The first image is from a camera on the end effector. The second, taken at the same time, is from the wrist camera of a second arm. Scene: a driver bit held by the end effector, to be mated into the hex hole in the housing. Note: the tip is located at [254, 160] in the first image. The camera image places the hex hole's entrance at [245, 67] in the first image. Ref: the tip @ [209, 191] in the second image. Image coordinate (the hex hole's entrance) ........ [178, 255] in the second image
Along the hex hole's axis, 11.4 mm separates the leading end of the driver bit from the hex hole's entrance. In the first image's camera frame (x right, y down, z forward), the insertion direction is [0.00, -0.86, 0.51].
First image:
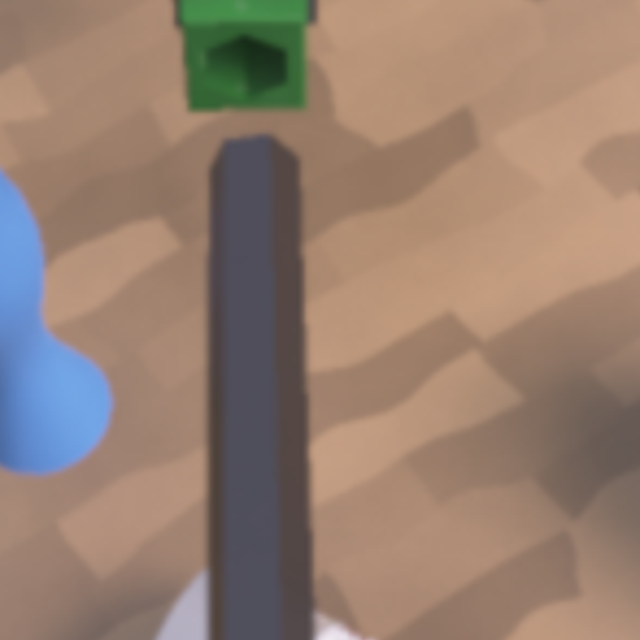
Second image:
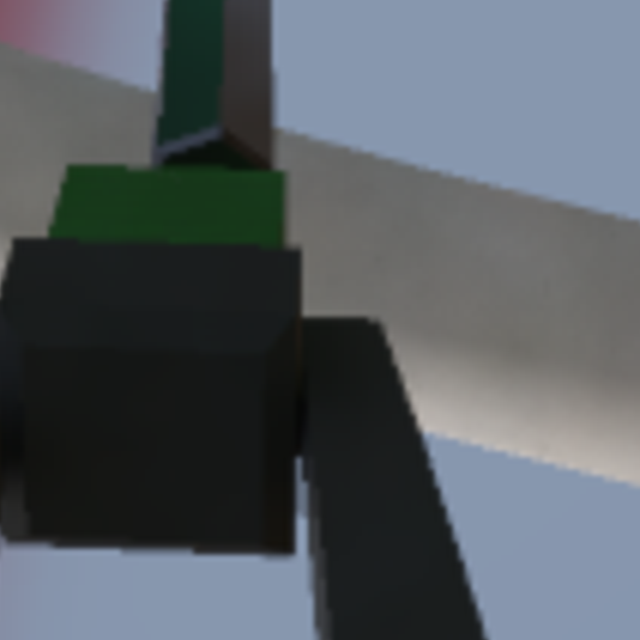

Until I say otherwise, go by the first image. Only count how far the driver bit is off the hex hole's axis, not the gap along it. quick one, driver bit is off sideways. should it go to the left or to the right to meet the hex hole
to the left
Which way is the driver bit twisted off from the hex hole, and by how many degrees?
Clockwise, 21°
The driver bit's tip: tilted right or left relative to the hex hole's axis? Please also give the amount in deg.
0 degrees
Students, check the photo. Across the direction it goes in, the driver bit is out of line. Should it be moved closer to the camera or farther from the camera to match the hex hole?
Closer
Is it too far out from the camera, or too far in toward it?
Too far out from the camera, 1.2 mm.
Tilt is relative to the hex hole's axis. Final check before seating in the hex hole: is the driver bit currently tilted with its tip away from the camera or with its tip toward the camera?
It is tilted with its tip 3° away from the camera.
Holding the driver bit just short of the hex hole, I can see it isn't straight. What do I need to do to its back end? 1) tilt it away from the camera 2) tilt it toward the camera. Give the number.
1
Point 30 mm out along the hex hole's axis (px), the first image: [247, 302]
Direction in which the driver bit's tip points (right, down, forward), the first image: [0.00, -0.83, 0.56]
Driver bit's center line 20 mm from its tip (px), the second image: [214, 76]
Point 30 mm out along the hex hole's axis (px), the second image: [211, 74]
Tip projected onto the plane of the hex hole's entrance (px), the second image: [196, 266]
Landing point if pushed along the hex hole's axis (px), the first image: [253, 75]
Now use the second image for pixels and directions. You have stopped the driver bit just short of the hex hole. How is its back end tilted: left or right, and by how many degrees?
Left, 3°
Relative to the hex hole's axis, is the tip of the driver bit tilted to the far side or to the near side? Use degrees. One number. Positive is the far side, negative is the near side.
-1
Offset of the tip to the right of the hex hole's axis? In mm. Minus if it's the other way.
1.3
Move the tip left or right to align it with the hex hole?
Left
